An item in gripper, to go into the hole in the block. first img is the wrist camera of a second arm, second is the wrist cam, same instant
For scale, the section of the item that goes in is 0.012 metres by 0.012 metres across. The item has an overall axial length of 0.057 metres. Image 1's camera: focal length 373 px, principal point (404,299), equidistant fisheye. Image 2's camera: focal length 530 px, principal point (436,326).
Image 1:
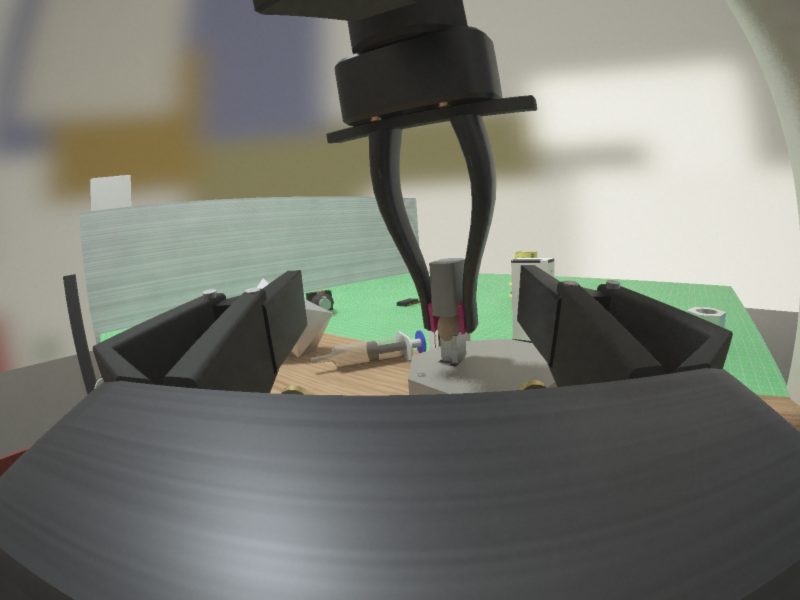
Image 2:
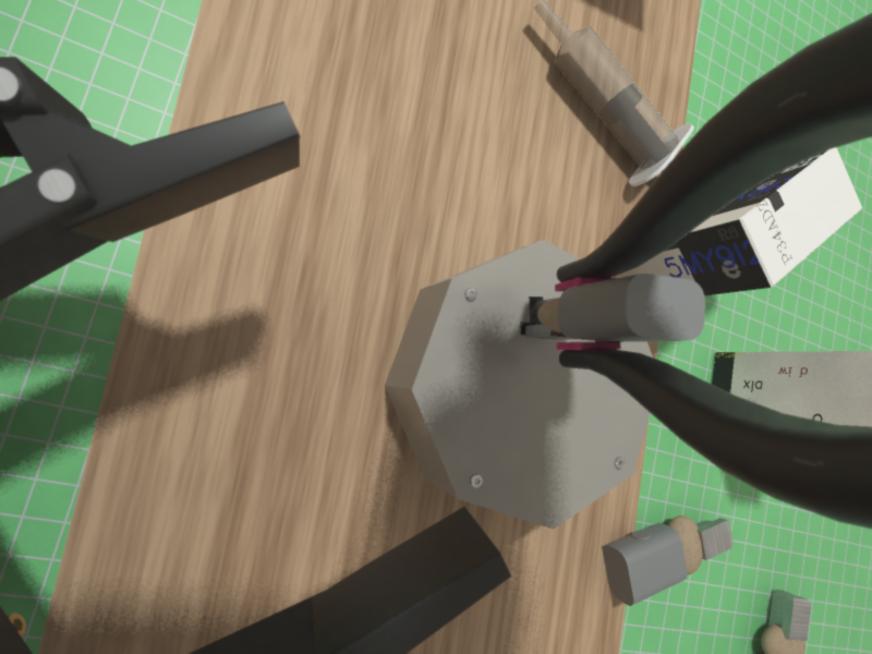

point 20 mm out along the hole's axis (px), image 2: (573,311)
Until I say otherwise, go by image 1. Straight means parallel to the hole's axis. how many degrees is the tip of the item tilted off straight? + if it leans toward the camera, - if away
-3°
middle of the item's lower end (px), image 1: (452,360)
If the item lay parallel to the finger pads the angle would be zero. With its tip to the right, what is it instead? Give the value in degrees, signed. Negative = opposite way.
0
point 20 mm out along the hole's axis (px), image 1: (448,327)
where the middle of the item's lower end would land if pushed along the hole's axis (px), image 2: (538,320)
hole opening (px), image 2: (536,315)
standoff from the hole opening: 0 mm
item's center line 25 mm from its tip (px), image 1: (450,318)
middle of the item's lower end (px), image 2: (539,320)
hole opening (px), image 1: (449,361)
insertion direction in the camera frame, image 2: [-0.37, 0.05, 0.93]
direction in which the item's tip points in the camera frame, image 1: [0.08, 0.97, 0.22]
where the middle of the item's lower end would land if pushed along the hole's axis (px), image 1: (452,361)
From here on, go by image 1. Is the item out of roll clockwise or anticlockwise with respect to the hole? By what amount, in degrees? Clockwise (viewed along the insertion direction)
5 deg clockwise
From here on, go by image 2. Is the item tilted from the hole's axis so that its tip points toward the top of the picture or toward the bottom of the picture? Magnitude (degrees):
0 deg
